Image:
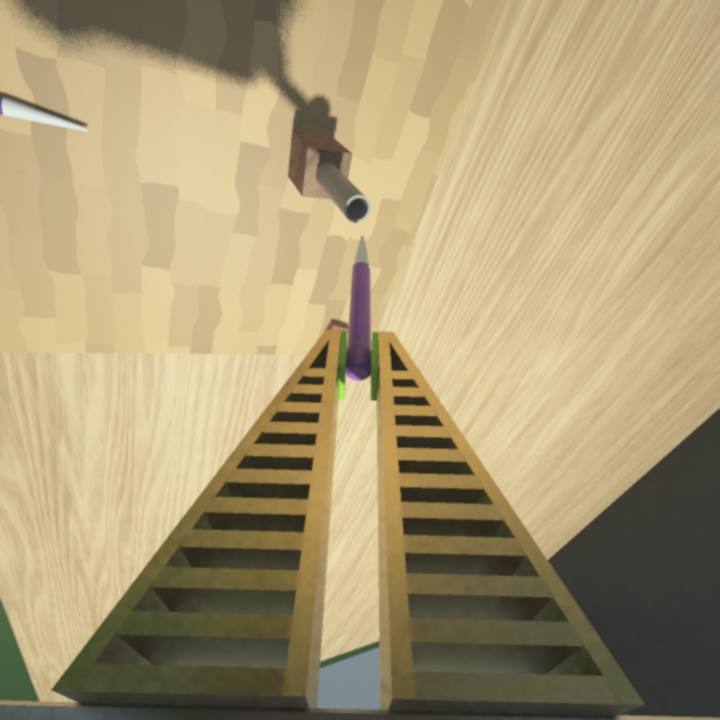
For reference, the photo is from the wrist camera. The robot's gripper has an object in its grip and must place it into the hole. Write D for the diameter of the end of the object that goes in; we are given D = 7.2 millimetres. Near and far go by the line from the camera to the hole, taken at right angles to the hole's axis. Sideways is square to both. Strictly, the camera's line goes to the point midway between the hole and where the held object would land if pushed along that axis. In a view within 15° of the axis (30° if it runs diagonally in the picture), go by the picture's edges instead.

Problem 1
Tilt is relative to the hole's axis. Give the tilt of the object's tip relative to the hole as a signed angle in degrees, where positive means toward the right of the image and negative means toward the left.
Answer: +16°
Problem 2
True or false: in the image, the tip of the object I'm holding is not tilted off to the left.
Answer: True
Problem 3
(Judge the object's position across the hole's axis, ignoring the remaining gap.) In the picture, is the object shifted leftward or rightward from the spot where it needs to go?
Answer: It's shifted leftward.
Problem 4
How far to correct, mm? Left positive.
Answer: -6.4 mm
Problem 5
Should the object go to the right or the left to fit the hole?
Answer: It should go to the right.
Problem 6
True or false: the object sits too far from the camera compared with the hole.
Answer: True
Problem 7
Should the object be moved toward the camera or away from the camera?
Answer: toward the camera
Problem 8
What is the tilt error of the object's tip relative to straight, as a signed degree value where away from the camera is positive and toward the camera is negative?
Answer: +15°
